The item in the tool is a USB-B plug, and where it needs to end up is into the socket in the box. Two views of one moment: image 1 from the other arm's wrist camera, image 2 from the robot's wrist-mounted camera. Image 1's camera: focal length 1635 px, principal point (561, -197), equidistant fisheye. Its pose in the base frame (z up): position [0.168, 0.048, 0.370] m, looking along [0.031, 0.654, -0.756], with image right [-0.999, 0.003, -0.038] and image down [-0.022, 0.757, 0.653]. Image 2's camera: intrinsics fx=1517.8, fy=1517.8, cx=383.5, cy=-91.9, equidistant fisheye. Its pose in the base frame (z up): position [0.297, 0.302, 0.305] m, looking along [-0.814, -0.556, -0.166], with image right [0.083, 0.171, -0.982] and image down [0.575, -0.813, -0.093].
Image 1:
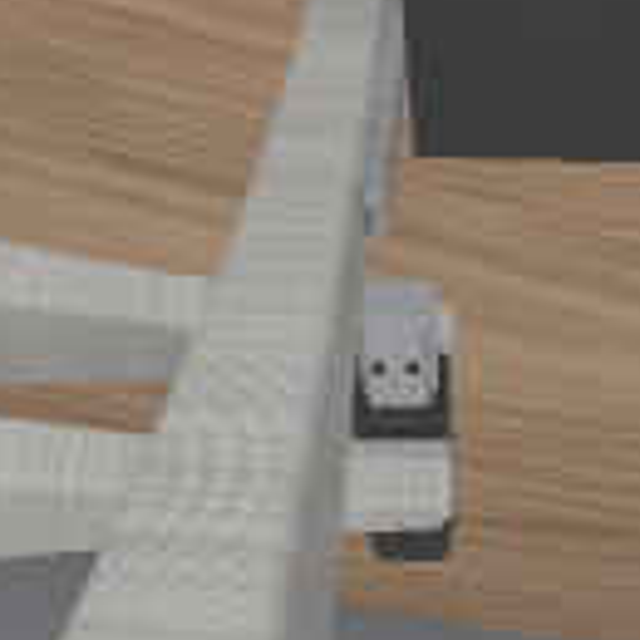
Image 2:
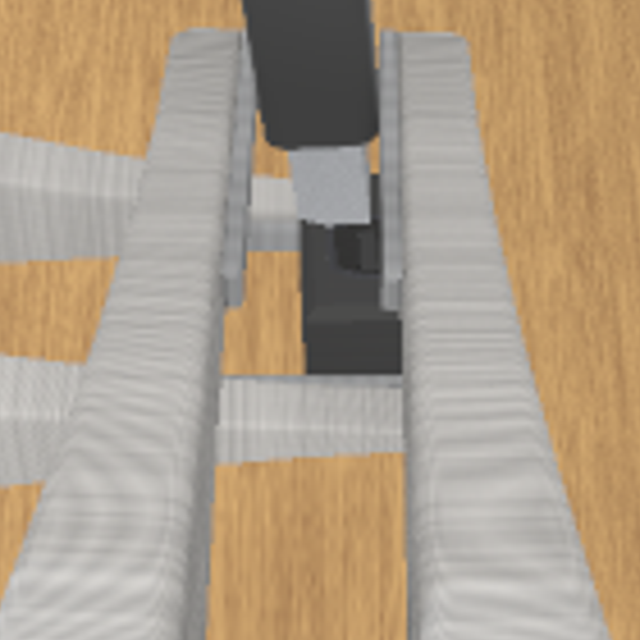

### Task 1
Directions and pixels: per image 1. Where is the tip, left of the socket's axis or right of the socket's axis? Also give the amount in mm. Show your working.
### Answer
Tip at (394, 303), socket at (532, 110)
Gap along the axis ≈ 23.3 mm
Pushed straight in, it lands at (377, 141)
Its miss has a component of 155.7 px left
Scale that way ≈ 10.74 px/mm
Offset = 155.7 / 10.74 = 14.5 mm
=> Left, 14.5 mm
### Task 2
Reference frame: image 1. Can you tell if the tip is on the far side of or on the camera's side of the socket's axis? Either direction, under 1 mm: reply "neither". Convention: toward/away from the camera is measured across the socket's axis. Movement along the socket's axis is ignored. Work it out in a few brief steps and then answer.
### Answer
Image 1: tip at (394, 303), socket at (532, 110)
Image 2: tip at (334, 198), socket at (368, 246)
Let g be the gap along the axis, d the offset away from image 1's camera, and s the offset to the right in image 1
s ≈ -14.5 mm
In image 1 it looks 19.8 mm out along the axis: 0.73 g - 0.68 d - 0.04 s = 19.8
In image 2 it looks -3.6 mm across the axis (right is positive): 1.0 d + 0.03 s = -3.6
Solving: g = 23.4 mm, d = -3.2 mm
=> Camera's side
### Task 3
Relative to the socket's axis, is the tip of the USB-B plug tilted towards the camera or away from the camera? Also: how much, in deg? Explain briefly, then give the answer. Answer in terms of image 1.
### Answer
Tip at (394, 303)
20 mm back along its center line: (404, 431)
If it were straight, that would be at (406, 418)
The difference has a component of 13.4 px towards the camera
At about 7.18 px/mm, that's 13.4 / 7.18 = 1.9 mm
Its back end leans asin(1.9 / 20) = 5° that way, so its tip points away from the camera
=> Away, 5°
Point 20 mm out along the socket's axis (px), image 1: (533, 252)
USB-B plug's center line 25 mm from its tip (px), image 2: (309, 11)
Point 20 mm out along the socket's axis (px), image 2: (371, 126)
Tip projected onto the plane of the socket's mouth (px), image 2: (334, 339)
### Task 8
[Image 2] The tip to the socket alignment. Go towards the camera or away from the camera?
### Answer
Away
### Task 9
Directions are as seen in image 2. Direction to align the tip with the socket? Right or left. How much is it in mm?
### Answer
Right, 3.8 mm
